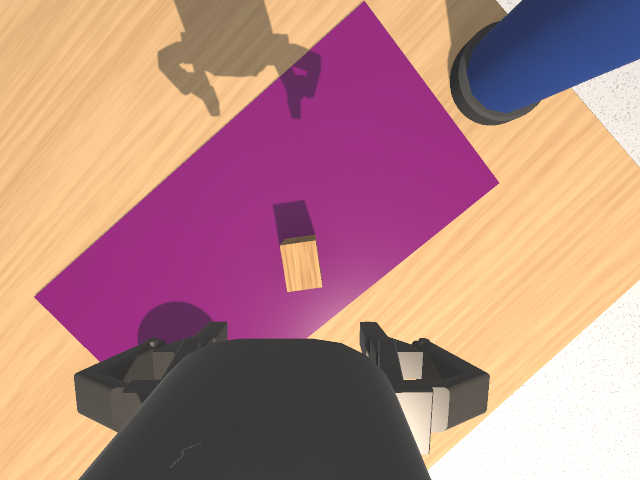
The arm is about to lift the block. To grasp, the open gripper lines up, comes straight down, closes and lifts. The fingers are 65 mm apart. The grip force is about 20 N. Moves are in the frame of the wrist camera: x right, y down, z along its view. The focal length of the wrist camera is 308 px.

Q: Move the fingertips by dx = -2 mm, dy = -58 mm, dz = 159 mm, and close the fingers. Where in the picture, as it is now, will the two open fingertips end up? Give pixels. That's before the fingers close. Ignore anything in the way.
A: (273, 228) and (337, 228)

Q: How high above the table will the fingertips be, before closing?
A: 14 mm

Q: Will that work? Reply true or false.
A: false
